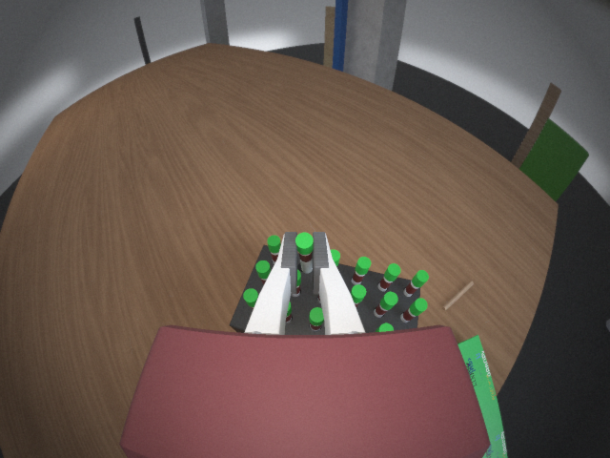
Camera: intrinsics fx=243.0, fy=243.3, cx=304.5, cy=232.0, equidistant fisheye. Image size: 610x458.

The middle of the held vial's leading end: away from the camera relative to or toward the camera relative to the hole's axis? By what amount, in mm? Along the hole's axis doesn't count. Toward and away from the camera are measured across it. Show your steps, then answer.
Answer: Lower end at [307, 268], hole at [303, 267]
Gap along the axis ≈ 12.6 mm
Pushed straight in, it lands at [306, 275]
Its miss has a component of 8.9 px toward the camera
Scale that way ≈ 1.11 px/mm
Offset = 8.9 / 1.11 = 8.0 mm
=> Toward, 8.0 mm

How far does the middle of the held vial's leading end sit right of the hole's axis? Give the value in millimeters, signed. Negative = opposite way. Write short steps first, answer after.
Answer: Lower end at [307, 268], hole at [303, 267]
Gap along the axis ≈ 12.6 mm
Pushed straight in, it lands at [306, 275]
Its miss has a component of 3.6 px right
Scale that way ≈ 1.25 px/mm
Offset = 3.6 / 1.25 = 2.9 mm
=> 2.9

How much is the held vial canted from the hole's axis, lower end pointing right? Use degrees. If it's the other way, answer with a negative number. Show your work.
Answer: Lower end at [307, 268]
50 mm back along its center line: [304, 241]
If it were straight, that would be at [307, 228]
The difference has a component of 3.2 px left
At about 1.77 px/mm, that's 3.2 / 1.77 = 1.8 mm
Its top leans asin(1.8 / 50) = 2° that way, so its lower end points right
=> 2

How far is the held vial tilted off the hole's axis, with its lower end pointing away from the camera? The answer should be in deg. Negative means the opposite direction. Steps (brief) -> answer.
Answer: Lower end at [307, 268]
50 mm back along its center line: [304, 241]
If it were straight, that would be at [307, 228]
The difference has a component of 12.5 px toward the camera
At about 1.44 px/mm, that's 12.5 / 1.44 = 8.7 mm
Its top leans asin(8.7 / 50) = 10° that way, so its lower end points away from the camera
=> 10

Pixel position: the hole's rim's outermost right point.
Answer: [308, 267]

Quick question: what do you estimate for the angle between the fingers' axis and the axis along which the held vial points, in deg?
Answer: 60°

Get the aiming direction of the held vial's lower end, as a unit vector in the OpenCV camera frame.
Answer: [0.04, 0.44, 0.90]

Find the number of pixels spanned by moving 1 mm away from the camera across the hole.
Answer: 1.1
